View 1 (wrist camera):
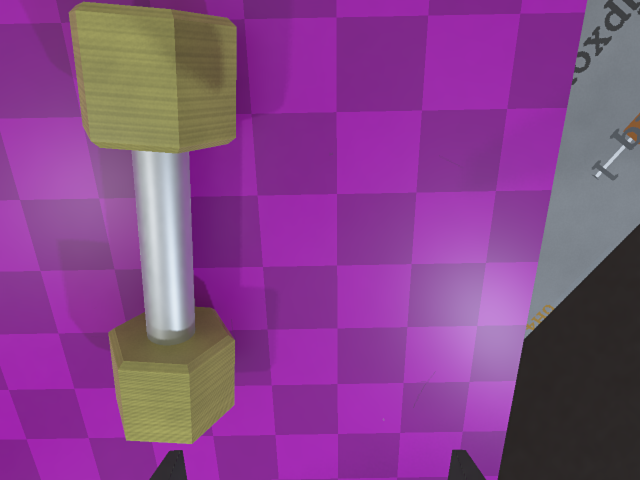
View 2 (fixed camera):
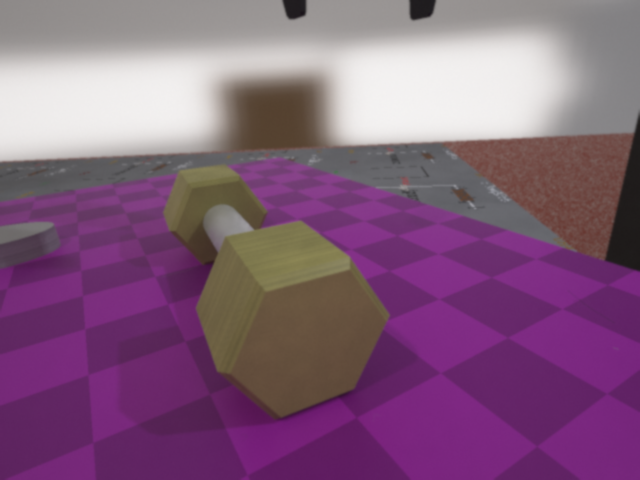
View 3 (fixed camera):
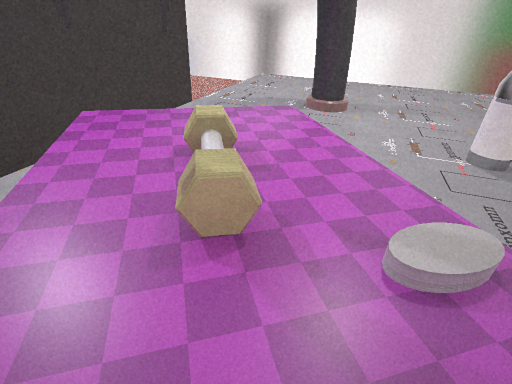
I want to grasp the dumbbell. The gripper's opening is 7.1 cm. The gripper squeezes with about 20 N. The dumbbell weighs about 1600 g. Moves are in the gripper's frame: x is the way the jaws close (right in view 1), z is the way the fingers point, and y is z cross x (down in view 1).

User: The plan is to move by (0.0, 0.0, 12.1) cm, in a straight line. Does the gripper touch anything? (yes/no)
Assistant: no

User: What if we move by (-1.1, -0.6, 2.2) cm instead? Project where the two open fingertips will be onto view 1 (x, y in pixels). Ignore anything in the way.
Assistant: (167, 390) and (397, 390)

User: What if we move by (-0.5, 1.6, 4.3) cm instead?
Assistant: (209, 399) and (401, 399)

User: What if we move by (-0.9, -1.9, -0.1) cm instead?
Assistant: (137, 414) and (422, 414)

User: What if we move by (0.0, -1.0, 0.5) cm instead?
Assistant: (185, 425) and (449, 425)

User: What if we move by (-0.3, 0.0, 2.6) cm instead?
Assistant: (196, 397) and (417, 396)
